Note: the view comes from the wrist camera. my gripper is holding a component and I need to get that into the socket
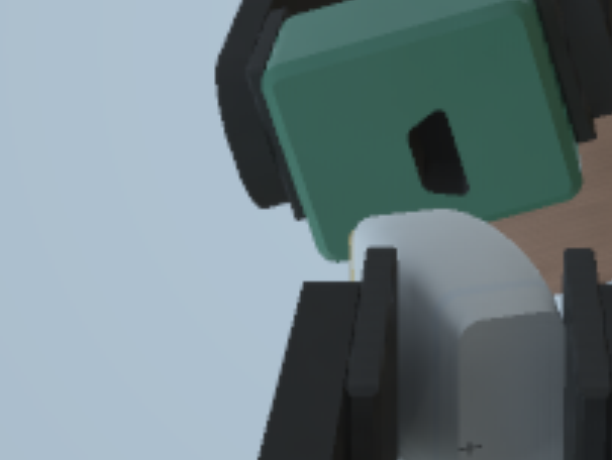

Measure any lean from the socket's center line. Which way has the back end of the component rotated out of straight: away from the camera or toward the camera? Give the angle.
Toward the camera, 7°
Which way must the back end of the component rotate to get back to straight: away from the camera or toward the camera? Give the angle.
Away from the camera, 7°
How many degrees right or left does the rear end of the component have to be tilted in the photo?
19° left.
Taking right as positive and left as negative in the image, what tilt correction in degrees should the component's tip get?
19°
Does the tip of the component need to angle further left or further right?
Further right
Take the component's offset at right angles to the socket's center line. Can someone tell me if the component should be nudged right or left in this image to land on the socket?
It should be nudged right.
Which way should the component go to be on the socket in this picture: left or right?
right
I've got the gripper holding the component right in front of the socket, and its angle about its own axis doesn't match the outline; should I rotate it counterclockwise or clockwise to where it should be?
Rotate it 17° counterclockwise.
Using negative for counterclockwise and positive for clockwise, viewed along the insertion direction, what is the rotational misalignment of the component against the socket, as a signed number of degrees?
+17°
